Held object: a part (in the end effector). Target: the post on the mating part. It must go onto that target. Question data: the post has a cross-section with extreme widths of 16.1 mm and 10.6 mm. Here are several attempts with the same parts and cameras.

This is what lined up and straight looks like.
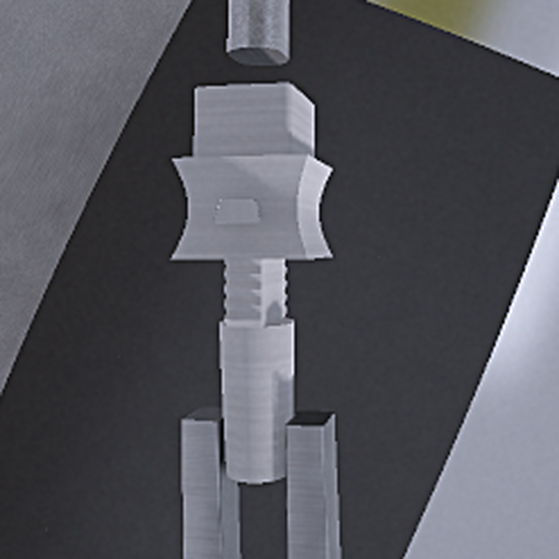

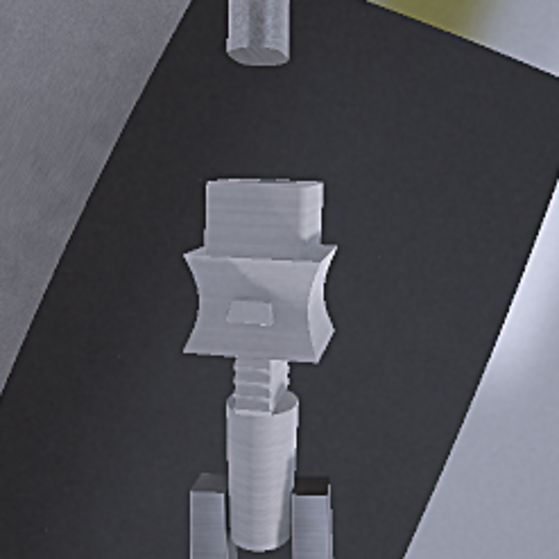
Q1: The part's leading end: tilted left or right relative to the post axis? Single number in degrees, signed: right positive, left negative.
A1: 2
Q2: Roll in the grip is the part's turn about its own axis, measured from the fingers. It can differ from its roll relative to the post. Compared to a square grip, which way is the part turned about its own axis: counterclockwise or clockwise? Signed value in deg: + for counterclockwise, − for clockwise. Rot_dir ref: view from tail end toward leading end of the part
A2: 5
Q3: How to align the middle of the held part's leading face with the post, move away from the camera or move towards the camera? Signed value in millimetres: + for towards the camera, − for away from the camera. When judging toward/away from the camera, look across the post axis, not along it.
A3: -1
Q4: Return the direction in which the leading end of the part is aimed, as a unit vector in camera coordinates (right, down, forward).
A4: [0.04, -0.99, -0.11]

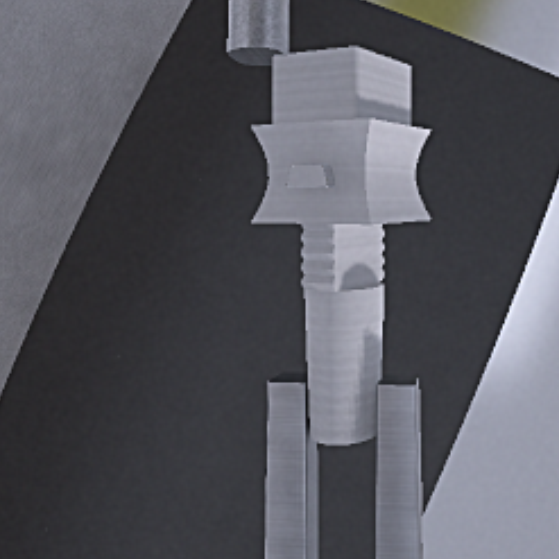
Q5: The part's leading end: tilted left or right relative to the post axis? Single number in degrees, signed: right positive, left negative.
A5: 0
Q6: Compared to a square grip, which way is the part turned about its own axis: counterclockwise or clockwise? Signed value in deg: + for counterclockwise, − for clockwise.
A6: 21
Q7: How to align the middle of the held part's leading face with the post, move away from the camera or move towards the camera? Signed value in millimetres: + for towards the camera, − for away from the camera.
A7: -2
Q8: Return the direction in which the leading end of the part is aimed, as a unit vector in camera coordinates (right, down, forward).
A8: [0.00, -1.00, -0.06]

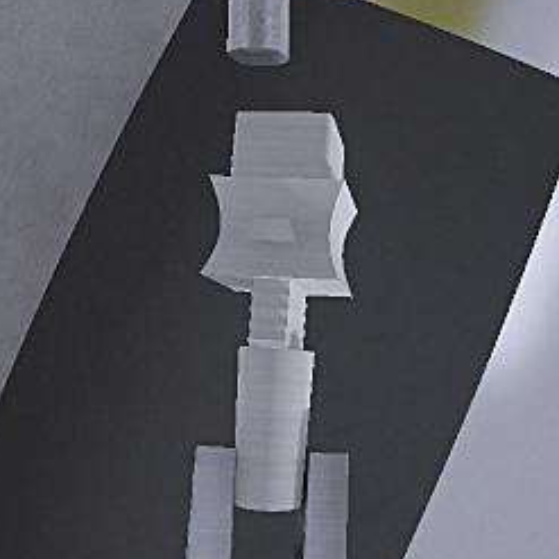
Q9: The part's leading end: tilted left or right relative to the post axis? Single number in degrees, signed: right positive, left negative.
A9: 4
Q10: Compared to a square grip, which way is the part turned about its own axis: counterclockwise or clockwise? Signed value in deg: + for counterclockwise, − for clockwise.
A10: 17
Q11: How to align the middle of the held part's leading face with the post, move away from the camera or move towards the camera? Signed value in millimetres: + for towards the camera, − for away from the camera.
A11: 6
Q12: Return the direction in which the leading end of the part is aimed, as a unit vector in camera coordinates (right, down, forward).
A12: [0.06, -0.98, 0.17]

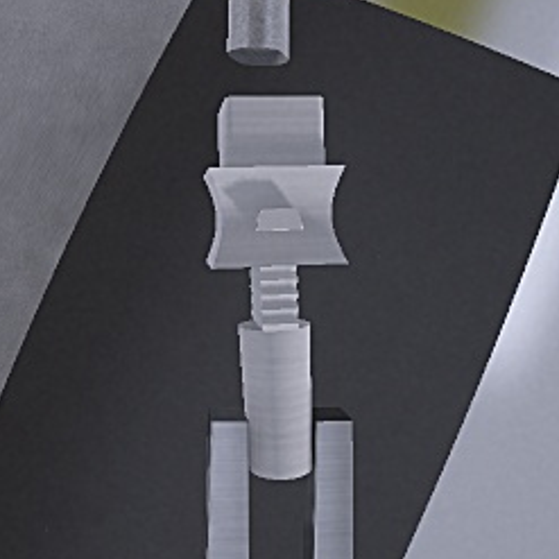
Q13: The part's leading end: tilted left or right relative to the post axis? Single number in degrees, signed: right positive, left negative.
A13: -2
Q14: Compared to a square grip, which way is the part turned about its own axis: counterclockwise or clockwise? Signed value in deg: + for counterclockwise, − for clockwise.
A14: 0
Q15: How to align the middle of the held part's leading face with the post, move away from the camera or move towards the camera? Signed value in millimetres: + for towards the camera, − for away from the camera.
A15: 4
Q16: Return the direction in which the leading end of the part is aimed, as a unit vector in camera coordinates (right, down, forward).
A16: [-0.03, -1.00, -0.03]

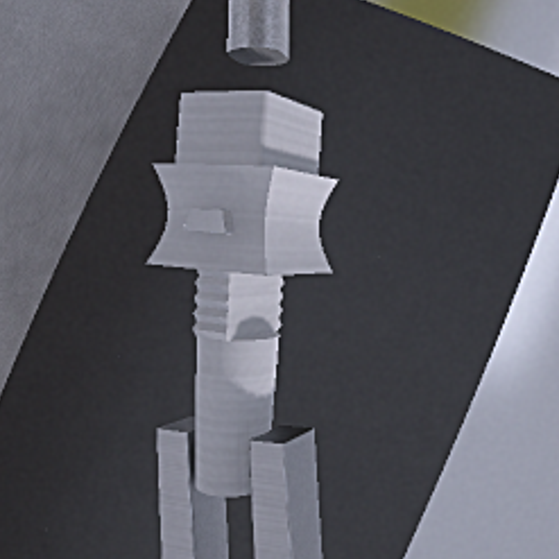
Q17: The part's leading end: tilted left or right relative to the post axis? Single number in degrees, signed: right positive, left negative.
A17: 4
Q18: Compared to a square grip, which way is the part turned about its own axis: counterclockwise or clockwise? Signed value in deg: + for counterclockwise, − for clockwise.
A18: 0
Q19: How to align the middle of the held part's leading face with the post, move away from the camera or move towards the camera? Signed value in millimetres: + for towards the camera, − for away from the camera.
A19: -4
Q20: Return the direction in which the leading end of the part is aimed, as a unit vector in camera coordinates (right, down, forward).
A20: [0.07, -1.00, -0.01]

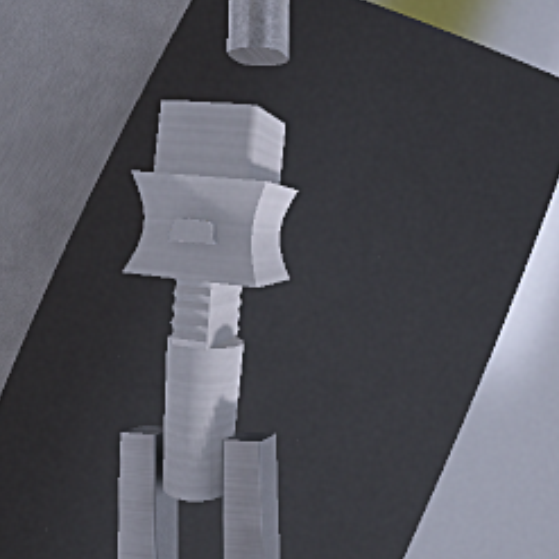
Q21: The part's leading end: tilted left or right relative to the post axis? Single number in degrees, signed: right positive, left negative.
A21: 5
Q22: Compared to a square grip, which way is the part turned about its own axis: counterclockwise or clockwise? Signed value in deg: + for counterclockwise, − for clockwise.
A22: 0
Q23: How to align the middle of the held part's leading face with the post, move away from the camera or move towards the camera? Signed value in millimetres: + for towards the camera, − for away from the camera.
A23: -2
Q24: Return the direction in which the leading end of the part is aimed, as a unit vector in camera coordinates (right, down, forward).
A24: [0.09, -1.00, -0.02]

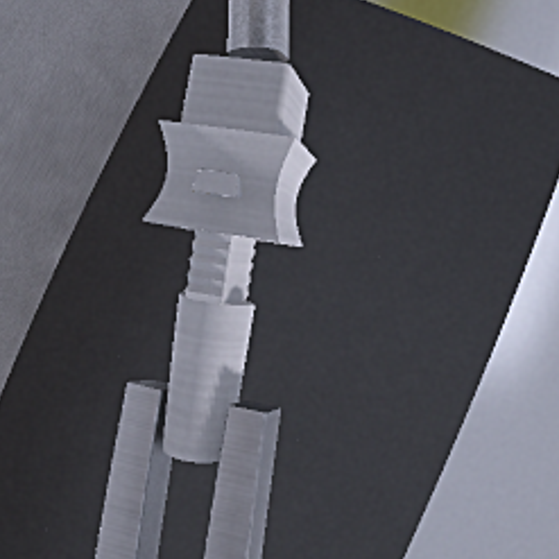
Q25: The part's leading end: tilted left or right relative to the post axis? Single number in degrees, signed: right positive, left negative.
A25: 9
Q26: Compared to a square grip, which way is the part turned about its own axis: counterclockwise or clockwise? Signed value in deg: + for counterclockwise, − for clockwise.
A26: -3
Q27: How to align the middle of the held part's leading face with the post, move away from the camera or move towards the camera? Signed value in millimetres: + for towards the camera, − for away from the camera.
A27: -2
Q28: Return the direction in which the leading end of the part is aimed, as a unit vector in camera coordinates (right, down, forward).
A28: [0.15, -0.99, 0.02]
